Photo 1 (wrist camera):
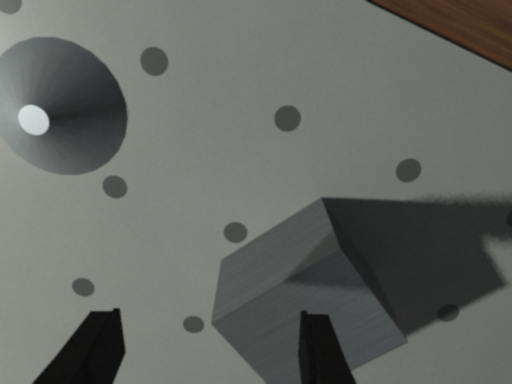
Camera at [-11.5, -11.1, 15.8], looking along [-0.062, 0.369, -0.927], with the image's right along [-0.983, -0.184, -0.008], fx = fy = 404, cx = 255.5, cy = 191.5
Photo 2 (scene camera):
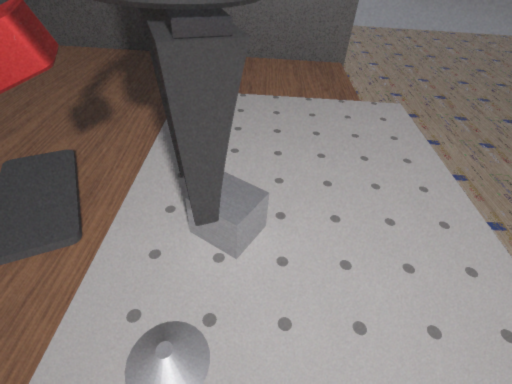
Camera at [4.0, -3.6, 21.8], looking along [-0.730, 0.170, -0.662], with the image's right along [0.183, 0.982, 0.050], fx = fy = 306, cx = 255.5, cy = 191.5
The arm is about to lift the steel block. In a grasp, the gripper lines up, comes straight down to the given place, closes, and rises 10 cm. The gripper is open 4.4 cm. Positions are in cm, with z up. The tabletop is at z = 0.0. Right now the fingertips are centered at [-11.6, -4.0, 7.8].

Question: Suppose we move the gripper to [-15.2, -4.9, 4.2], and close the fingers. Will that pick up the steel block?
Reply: No.
